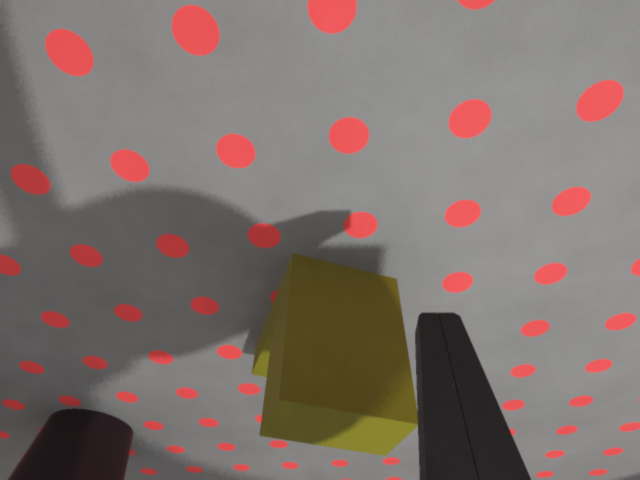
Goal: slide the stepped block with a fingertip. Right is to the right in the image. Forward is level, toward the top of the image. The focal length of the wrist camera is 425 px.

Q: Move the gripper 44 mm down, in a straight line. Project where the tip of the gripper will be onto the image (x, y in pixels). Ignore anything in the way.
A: [412, 216]

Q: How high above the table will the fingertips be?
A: 14 mm

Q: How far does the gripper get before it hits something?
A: All the way

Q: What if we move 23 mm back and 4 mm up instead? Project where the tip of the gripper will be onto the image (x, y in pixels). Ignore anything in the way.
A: [423, 379]

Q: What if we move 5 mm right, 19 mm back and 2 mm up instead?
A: [440, 367]

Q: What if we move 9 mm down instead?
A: [429, 294]

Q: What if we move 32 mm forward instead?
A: [462, 229]
